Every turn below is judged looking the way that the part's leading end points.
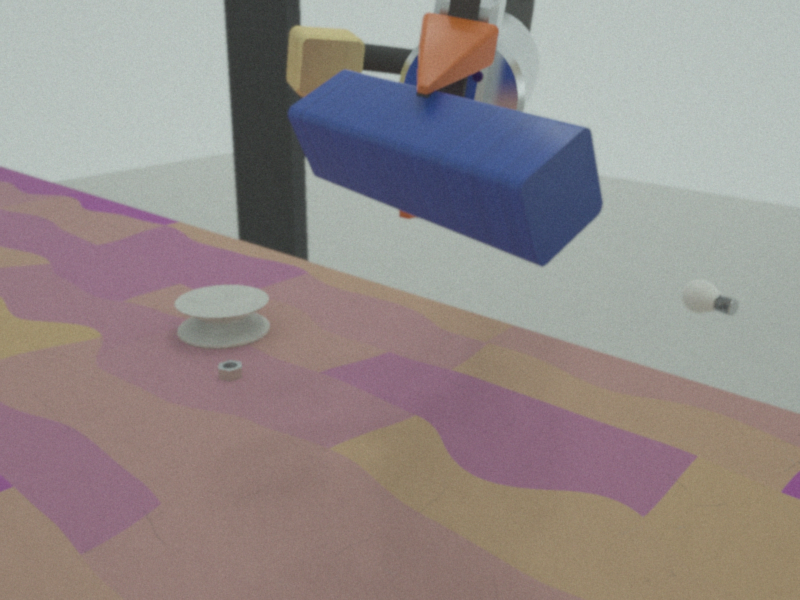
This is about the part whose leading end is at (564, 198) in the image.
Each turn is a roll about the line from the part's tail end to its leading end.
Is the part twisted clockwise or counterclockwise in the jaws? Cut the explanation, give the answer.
clockwise
